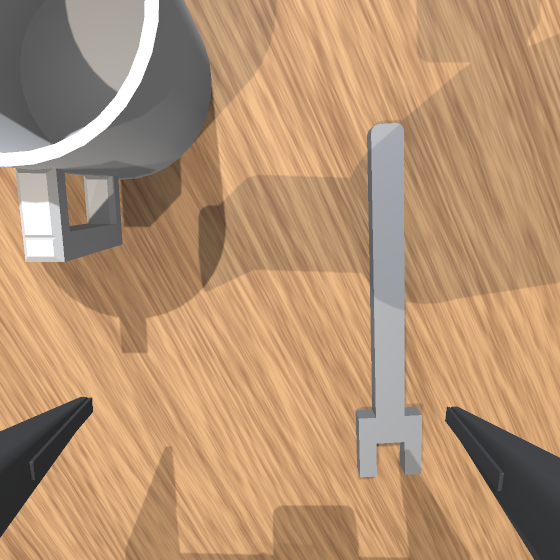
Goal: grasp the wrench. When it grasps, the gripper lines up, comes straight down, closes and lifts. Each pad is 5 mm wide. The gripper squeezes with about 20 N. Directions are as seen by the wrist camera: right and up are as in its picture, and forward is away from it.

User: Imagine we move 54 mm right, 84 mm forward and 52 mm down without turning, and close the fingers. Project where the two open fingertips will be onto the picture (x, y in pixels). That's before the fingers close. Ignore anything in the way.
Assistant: [272, 457] and [486, 462]

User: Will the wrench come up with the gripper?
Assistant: Yes.

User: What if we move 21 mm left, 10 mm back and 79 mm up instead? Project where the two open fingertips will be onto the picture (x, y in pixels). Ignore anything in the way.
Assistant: [3, 139] and [386, 153]

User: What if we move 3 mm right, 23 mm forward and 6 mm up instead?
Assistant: [129, 370] and [429, 378]

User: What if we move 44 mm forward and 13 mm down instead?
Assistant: [140, 405] and [404, 411]

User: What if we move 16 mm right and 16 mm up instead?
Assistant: [143, 353] and [495, 362]

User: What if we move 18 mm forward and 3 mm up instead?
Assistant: [116, 380] and [425, 388]

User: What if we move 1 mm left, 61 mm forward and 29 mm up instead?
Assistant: [149, 302] and [390, 309]

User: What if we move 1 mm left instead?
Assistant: [90, 404] and [443, 413]
